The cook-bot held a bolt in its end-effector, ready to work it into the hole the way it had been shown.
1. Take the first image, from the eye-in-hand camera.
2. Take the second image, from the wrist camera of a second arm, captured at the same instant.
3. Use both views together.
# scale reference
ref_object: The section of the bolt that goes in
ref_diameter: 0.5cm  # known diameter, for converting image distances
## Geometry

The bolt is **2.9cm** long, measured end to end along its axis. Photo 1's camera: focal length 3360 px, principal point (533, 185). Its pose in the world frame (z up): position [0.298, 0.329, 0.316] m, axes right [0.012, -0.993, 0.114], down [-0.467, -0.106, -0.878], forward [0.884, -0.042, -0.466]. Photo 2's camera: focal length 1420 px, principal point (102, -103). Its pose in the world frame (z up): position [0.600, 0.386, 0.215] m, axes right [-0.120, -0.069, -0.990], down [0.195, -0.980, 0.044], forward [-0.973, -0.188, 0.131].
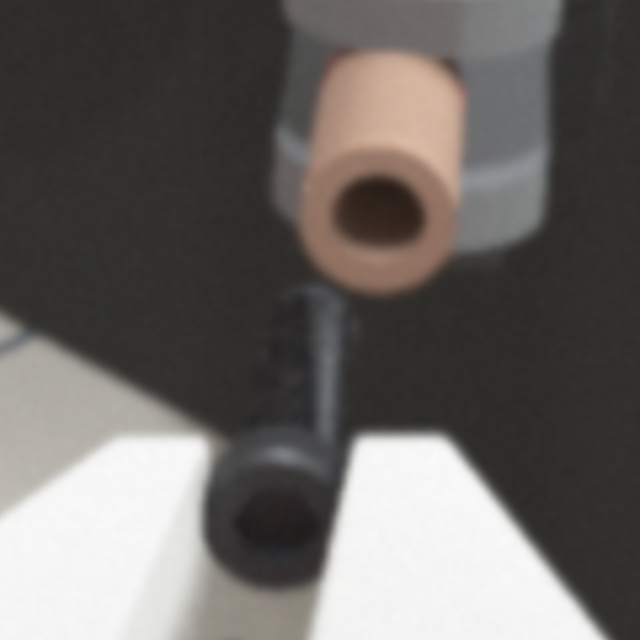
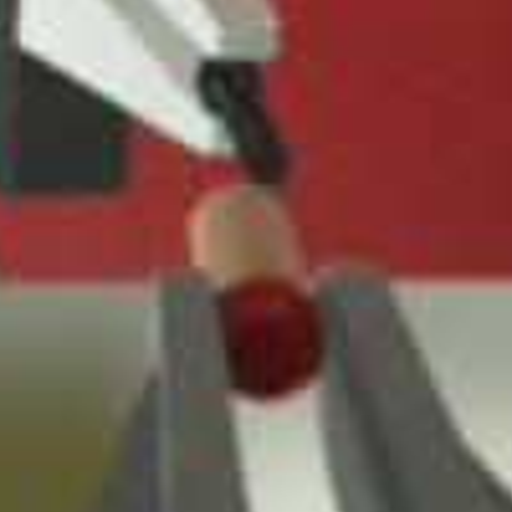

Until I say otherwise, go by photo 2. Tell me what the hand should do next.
Tilt the bolt's rear end 3° to the right, pivoting on its tip. Move the bolt 4.3 mm to the left and 2.3 mm further from the camera. Then slide it straight in.
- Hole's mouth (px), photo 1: (378, 218)
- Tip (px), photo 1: (312, 324)
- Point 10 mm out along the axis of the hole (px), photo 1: (370, 284)
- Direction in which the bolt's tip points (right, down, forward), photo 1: [0.00, -0.30, 0.95]
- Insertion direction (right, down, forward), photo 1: [0.00, -0.36, 0.93]
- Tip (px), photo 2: (268, 166)
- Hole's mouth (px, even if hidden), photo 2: (239, 230)
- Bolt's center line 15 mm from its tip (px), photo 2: (244, 115)
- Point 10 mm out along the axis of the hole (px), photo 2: (230, 189)
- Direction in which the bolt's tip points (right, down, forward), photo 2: [0.06, 0.19, -0.98]
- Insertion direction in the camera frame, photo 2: [0.00, 0.19, -0.98]
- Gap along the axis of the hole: 7.9 mm
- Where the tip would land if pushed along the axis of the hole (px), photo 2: (277, 197)
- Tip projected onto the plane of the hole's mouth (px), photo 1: (320, 271)
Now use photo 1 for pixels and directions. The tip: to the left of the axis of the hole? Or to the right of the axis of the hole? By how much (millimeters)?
Left, 3.0 mm
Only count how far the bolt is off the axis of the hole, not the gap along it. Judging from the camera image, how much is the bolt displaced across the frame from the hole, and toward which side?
3.0 mm toward the left
